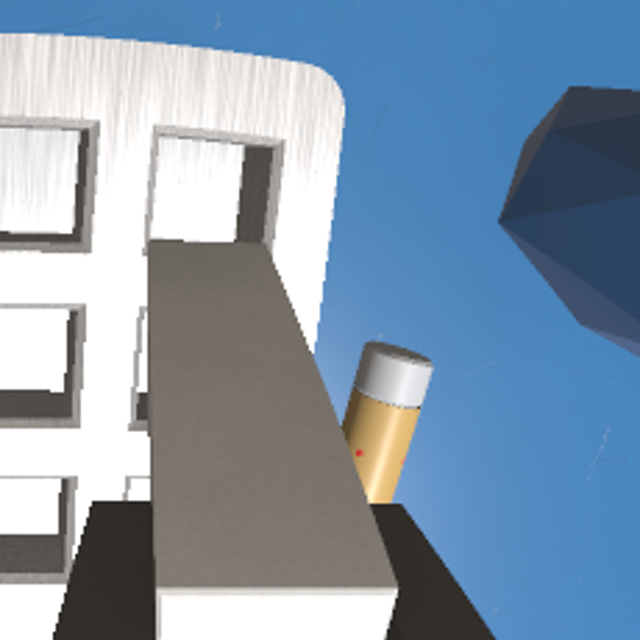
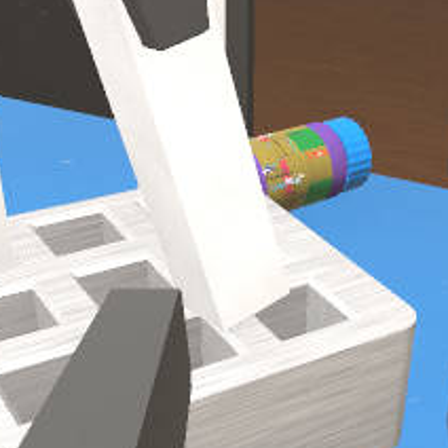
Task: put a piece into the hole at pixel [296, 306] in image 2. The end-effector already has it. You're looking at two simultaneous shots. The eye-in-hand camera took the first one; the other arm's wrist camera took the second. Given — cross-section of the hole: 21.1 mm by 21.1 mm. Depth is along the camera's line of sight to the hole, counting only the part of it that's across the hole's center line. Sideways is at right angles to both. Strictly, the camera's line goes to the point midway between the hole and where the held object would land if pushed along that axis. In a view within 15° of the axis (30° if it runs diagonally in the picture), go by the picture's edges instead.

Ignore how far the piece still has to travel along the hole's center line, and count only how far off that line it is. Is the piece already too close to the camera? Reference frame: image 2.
Yes
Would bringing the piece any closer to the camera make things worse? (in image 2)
Yes
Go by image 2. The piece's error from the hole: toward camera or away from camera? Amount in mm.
Toward camera, 8 mm.
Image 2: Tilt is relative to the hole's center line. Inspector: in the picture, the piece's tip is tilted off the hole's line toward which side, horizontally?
Right
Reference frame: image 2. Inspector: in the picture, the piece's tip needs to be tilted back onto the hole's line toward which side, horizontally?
Left
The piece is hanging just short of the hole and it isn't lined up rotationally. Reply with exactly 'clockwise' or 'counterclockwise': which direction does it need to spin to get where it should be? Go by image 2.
clockwise
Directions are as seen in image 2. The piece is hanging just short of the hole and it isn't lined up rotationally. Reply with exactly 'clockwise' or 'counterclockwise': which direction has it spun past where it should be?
counterclockwise
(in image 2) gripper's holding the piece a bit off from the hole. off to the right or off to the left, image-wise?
to the left
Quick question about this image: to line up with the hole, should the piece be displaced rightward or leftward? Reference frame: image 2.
It should be displaced rightward.
